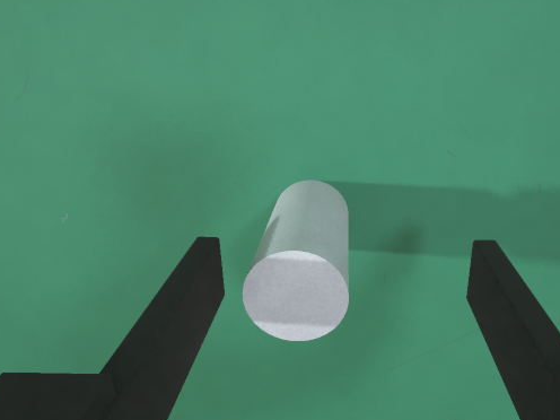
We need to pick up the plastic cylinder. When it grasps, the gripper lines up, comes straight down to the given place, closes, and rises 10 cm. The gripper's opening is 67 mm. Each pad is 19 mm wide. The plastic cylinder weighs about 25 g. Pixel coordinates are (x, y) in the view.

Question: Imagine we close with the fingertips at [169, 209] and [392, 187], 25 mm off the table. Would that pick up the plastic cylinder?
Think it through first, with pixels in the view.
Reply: Way in: clear.
The fingers overlap it by 24 mm from their tips.
They meet a corner or a slope.
That's too steep for friction to hold.
Answer: No.
